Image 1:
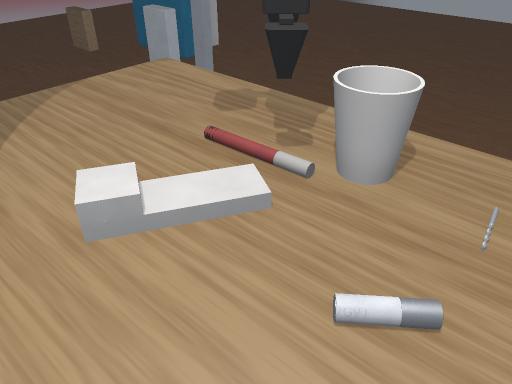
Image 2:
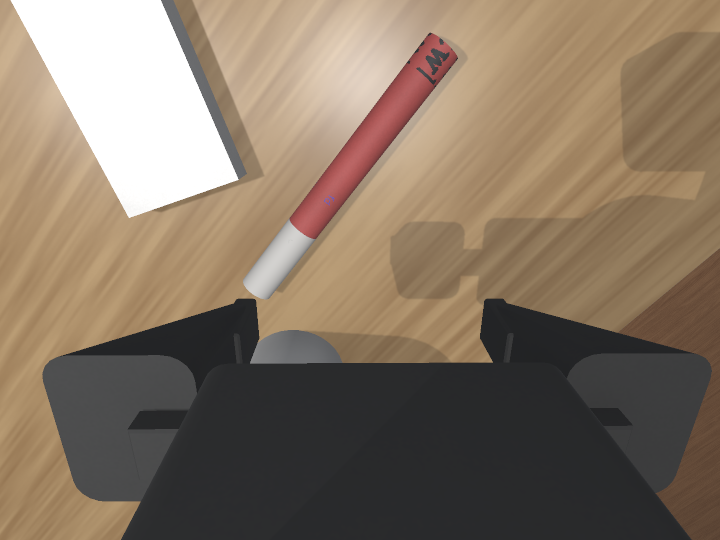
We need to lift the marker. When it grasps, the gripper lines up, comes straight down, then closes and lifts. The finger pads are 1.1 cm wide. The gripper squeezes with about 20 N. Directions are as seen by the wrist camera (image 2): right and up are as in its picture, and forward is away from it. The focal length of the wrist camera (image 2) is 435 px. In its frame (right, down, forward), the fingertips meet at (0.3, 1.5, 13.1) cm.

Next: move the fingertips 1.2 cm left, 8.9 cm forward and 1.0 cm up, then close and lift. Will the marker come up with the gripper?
No

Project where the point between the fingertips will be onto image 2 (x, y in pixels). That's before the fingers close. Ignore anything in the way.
(342, 279)

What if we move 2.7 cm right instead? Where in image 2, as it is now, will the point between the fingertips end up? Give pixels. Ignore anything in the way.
(461, 319)

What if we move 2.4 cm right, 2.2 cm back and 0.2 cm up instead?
(467, 319)

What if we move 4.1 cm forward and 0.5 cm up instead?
(367, 294)

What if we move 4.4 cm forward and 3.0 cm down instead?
(367, 380)

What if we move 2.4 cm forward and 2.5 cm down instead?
(368, 382)

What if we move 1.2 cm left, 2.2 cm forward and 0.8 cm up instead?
(335, 289)

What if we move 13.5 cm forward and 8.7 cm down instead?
(365, 435)
